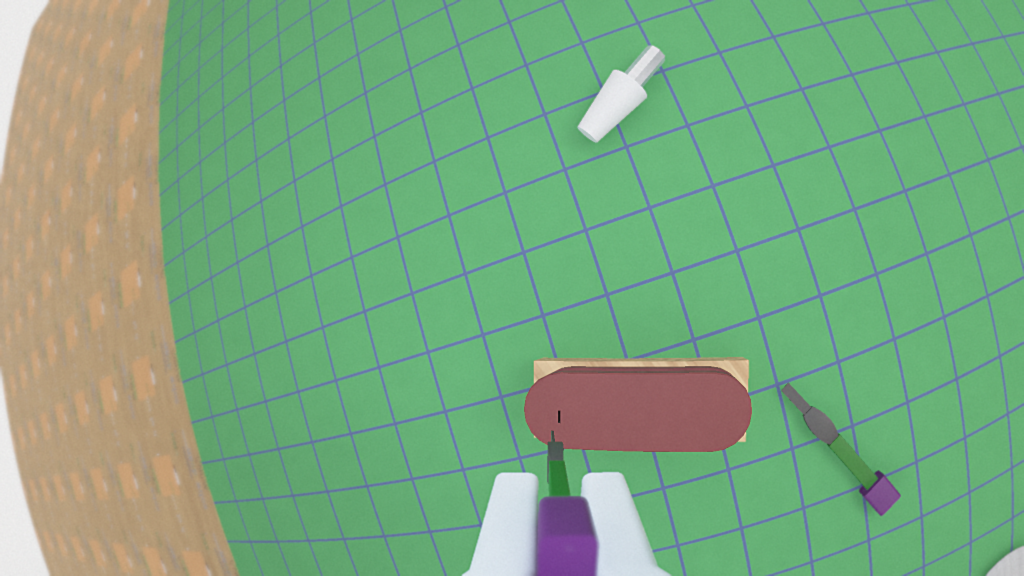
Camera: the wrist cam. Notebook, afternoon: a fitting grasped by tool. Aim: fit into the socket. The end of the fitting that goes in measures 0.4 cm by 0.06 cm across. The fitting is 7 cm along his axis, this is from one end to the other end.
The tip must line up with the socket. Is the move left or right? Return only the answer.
left

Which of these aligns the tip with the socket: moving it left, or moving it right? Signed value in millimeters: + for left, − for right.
4

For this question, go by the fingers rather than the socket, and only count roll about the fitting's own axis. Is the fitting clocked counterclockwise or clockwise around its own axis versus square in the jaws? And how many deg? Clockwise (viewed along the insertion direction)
0°

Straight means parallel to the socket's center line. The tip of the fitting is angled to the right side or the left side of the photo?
It is angled to the left side.

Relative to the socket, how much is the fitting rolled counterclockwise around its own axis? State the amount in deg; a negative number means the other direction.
-1

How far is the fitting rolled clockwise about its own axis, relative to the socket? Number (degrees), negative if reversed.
1
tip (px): (552, 437)
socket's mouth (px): (559, 416)
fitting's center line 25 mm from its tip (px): (555, 467)
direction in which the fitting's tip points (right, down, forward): [0.05, 0.04, 1.00]
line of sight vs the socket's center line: 17°
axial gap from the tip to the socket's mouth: 28 mm
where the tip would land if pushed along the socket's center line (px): (572, 416)
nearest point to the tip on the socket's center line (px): (536, 437)
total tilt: 15°
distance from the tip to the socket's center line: 4 mm
